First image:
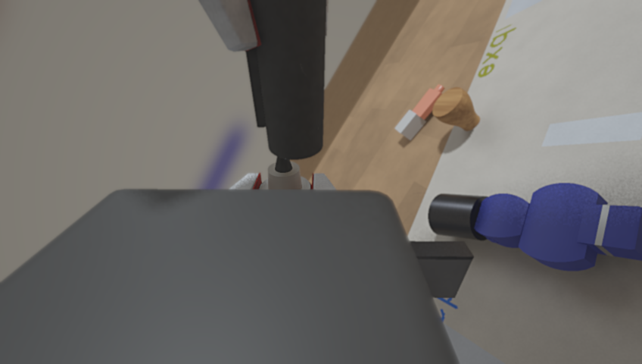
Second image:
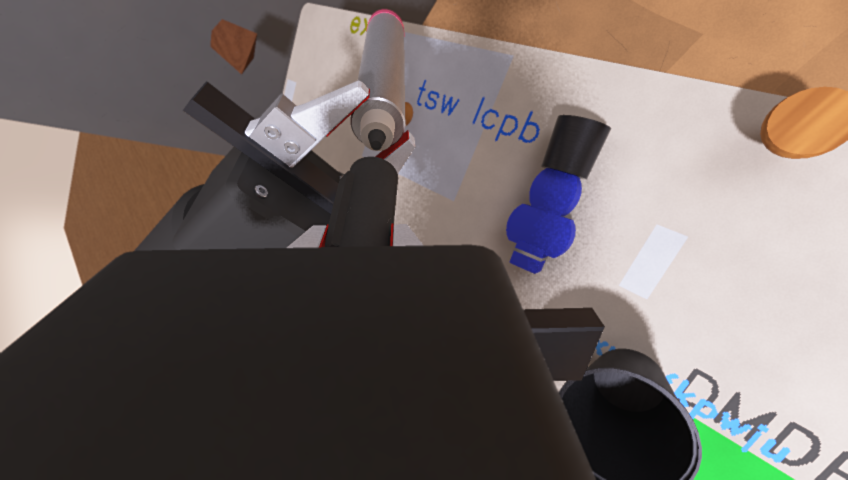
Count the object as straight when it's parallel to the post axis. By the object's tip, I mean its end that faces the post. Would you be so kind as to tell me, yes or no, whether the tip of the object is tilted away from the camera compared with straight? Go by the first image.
Yes
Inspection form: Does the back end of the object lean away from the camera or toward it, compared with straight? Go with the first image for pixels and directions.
The back end leans 4.7° toward the camera.
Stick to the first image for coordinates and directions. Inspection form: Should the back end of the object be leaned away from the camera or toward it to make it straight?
The back end should be leaned 4.7° away from the camera.
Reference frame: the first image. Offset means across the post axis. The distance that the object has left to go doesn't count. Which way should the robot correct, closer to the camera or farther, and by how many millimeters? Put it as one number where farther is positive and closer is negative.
+6.8 mm
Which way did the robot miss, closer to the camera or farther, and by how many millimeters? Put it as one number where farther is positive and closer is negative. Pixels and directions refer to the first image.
-6.8 mm
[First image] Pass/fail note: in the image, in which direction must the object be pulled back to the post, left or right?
Left
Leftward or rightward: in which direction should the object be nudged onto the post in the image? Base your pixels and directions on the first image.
Leftward
